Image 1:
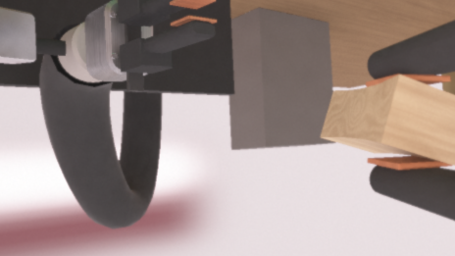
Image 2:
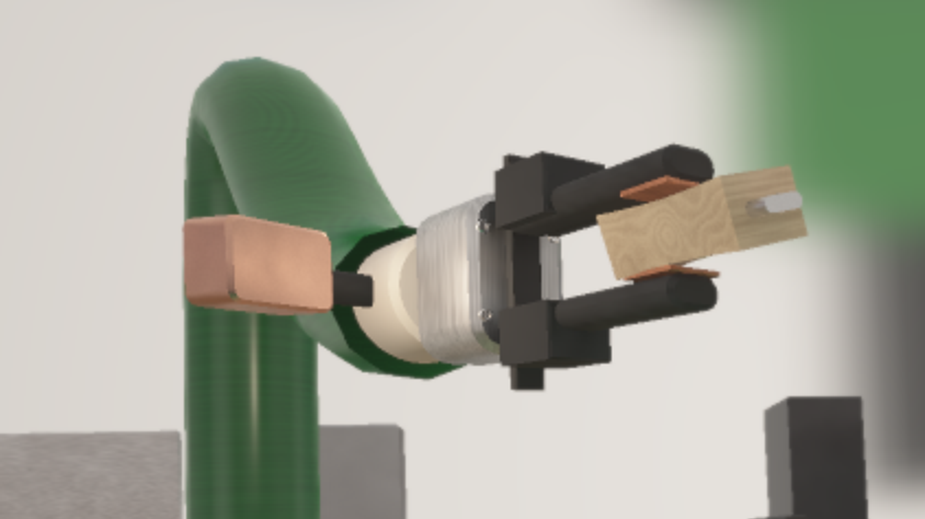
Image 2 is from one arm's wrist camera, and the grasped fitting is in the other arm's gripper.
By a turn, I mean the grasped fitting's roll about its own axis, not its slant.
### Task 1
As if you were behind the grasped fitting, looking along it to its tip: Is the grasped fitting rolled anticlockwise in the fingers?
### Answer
No

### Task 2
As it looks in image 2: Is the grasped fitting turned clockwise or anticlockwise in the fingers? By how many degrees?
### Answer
Anticlockwise, 18 degrees

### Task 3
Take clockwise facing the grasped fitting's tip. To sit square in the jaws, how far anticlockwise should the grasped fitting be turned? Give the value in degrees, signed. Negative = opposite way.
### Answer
-18

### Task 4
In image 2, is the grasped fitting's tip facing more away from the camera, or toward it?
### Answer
Toward
